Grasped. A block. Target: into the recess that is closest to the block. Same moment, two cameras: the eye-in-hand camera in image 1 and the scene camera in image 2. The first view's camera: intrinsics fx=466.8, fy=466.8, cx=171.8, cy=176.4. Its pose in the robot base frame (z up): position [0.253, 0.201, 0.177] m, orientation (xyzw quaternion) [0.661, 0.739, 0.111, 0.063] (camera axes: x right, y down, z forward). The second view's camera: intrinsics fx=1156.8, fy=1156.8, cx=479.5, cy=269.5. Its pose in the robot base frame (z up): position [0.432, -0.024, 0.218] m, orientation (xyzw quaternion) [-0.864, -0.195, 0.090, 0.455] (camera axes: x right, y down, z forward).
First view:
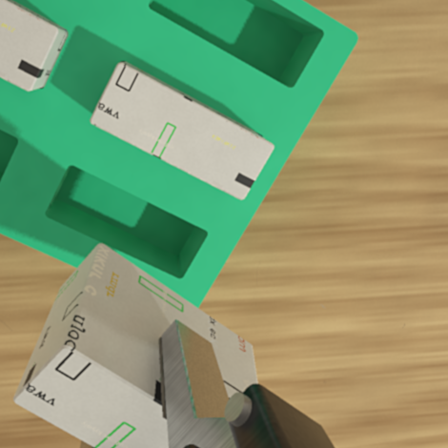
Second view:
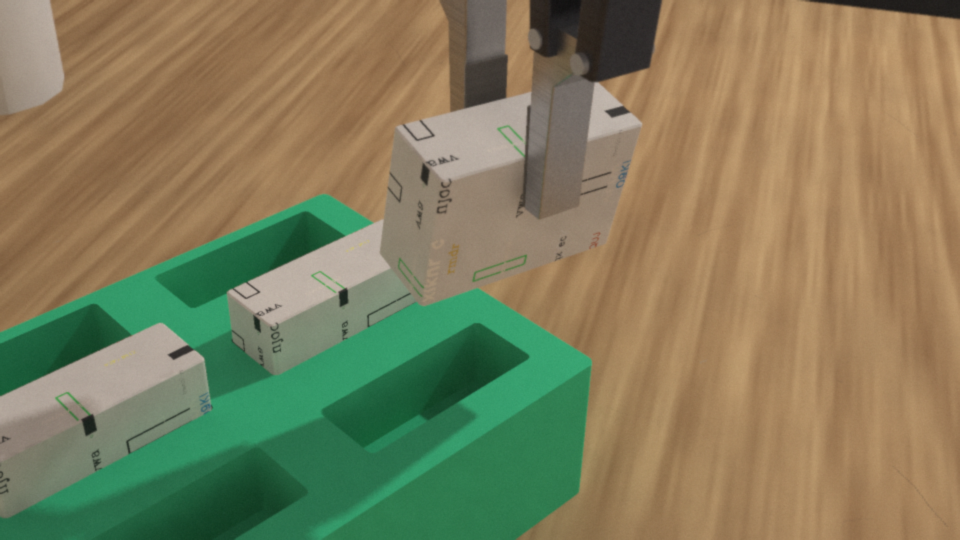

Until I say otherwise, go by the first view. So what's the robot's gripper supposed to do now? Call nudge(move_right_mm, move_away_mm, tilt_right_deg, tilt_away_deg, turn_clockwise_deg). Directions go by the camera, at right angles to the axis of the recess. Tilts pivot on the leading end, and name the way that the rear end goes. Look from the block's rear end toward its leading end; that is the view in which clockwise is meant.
nudge(-11.3, -15.0, 5, -10, -10)
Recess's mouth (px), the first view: (127,224)
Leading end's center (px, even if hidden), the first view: (158,317)
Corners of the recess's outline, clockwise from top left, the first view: (69,163), (209,232), (181,280), (43,215)
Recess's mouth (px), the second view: (428,383)
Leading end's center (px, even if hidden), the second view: (495,248)
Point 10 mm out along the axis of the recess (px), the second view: (428,355)
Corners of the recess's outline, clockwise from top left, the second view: (317,411), (477,321), (532,356), (371,455)
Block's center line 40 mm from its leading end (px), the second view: (521,127)
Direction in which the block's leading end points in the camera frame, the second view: [-0.15, 0.72, 0.68]
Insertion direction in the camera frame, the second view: [-0.02, 0.82, 0.57]
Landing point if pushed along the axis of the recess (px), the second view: (491,371)
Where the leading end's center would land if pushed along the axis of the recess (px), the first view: (155,259)

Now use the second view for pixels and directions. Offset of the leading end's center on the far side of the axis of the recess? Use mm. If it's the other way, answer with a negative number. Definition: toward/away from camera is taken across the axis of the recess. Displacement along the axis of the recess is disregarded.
5.4
